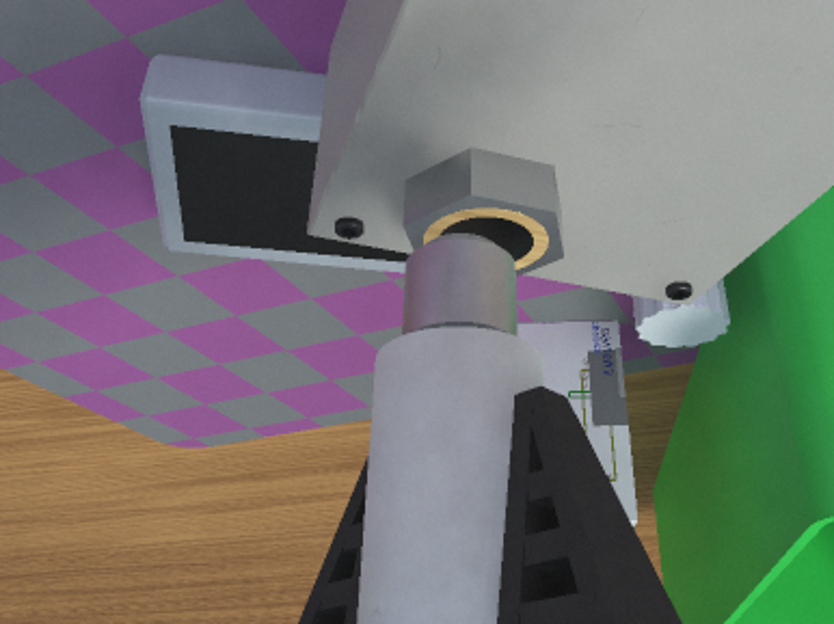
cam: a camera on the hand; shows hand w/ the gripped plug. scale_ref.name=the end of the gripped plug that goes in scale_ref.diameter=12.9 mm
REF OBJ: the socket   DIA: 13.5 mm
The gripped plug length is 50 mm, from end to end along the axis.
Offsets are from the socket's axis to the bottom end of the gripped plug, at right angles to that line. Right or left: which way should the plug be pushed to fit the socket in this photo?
It should be pushed to the right.
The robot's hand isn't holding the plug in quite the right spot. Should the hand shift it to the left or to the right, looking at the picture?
It should shift it to the right.
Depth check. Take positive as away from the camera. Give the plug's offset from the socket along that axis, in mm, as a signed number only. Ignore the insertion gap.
-17.2
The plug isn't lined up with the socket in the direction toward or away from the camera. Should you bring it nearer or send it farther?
Farther
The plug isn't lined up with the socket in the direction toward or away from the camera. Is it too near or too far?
Too near
